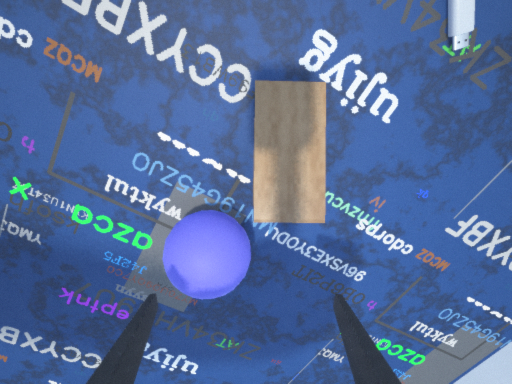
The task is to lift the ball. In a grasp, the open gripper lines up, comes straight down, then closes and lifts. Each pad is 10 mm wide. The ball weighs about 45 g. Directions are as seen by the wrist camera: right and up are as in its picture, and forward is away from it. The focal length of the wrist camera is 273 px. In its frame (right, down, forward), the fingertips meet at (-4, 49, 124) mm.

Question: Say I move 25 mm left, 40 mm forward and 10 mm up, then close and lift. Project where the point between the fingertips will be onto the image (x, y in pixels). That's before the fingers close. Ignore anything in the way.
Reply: (206, 256)

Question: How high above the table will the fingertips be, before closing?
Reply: 30 mm

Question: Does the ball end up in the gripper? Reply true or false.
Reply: true
